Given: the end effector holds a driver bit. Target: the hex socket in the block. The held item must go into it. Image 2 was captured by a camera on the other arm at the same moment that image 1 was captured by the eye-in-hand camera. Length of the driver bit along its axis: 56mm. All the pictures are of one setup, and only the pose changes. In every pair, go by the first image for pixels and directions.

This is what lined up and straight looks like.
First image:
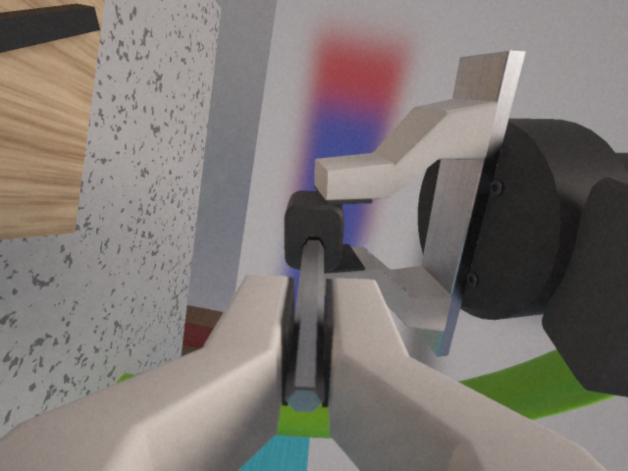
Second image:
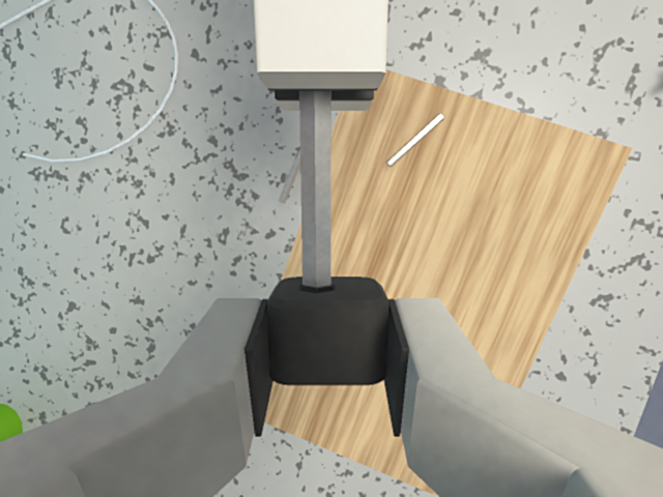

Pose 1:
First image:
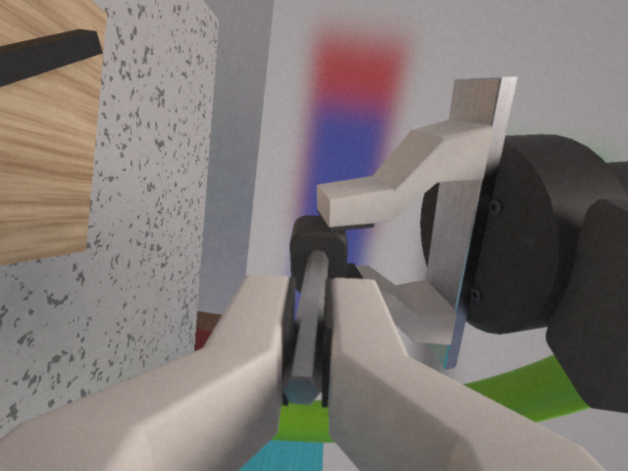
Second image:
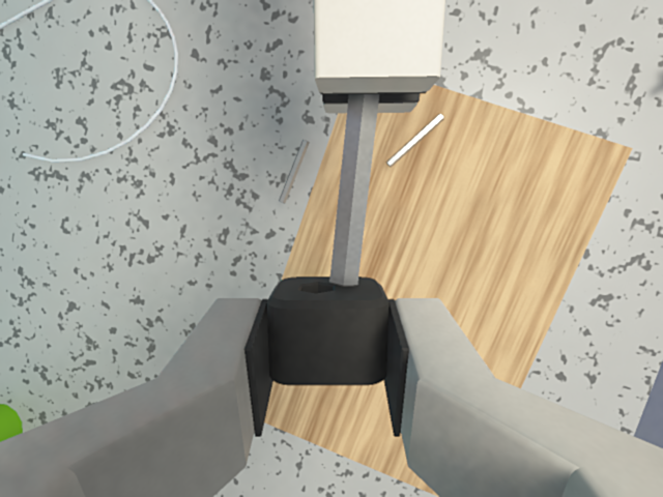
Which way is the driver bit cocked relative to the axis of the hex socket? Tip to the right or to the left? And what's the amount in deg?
Right, 2 degrees

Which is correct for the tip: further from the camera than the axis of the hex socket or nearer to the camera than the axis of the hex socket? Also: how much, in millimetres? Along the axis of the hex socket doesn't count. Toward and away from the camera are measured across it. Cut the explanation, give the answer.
Nearer, 5 mm

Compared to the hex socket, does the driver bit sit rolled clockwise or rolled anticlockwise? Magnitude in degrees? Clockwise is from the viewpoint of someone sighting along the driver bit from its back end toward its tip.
Clockwise, 3 degrees
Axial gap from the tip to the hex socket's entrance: 1 mm
